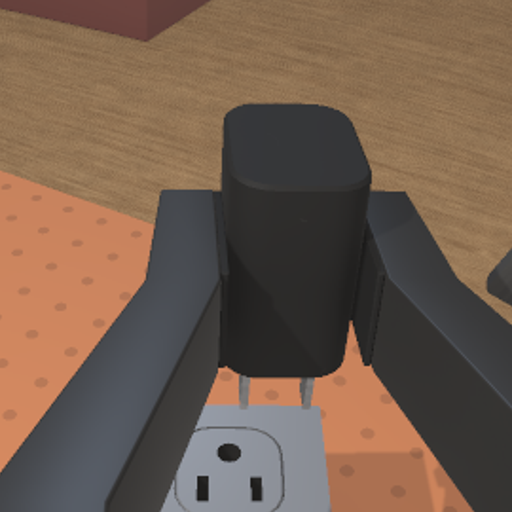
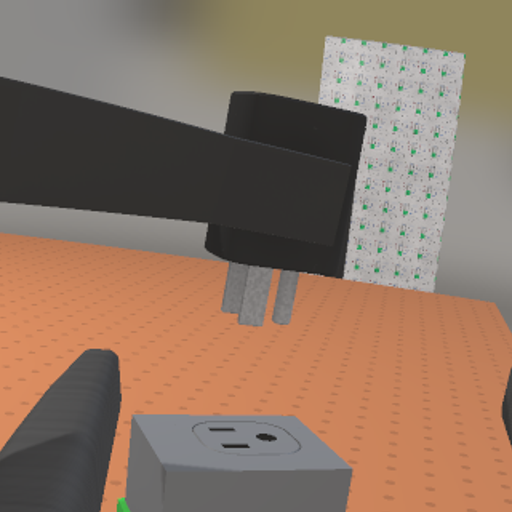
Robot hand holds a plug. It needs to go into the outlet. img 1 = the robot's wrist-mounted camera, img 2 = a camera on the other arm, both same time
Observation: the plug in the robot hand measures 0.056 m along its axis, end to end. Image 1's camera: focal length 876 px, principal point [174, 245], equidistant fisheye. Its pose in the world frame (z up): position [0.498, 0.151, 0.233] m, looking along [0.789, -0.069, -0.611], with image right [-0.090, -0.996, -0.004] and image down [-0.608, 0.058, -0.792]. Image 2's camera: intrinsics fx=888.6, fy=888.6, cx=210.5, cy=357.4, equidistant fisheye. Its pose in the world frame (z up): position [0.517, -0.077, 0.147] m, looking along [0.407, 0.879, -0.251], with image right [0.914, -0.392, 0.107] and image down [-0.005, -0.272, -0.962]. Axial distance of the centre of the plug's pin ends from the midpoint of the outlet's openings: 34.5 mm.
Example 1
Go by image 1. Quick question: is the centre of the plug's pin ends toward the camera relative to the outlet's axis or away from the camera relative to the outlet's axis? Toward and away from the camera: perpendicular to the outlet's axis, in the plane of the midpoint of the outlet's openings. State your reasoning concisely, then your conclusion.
Image 1: lower end at [271, 383], outlet at [229, 471]
Image 2: lower end at [259, 321], outlet at [246, 437]
Let g be the gap along the axis, d the offset away from image 1's camera, and s the offset to the right in image 1
s ≈ 7.7 mm
In image 1 it looks 19.0 mm out along the axis: 0.61 g + 0.79 d - 0.02 s = 19.0
In image 2 it looks 29.9 mm out along the axis: 0.94 g + 0.09 d - 0.32 s = 29.9
Solving: g = 34.7 mm, d = -2.5 mm
Answer: Toward

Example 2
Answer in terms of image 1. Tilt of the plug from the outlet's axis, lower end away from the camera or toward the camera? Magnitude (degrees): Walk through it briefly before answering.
Lower end at [271, 383]
50 mm back along its center line: [292, 172]
If it were straight, that would be at [291, 182]
The difference has a component of 10.1 px away from the camera
At about 3.12 px/mm, that's 10.1 / 3.12 = 3.2 mm
Its top leans asin(3.2 / 50) = 4° that way, so its lower end points toward the camera
Answer: Toward, 4°

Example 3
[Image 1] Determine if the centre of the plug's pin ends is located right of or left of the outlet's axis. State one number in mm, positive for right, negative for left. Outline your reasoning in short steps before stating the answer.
Lower end at [271, 383], outlet at [229, 471]
Gap along the axis ≈ 34.5 mm
Pushed straight in, it lands at [260, 482]
Its miss has a component of 32.2 px right
Scale that way ≈ 4.2 px/mm
Offset = 32.2 / 4.2 = 7.7 mm
Answer: 7.7
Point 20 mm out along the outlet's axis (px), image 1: [233, 417]
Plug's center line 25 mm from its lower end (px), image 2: [277, 225]
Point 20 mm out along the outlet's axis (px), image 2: [255, 367]
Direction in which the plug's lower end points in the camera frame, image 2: [-0.17, 0.96, 0.24]
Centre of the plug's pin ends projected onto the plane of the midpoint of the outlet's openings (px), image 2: [243, 447]
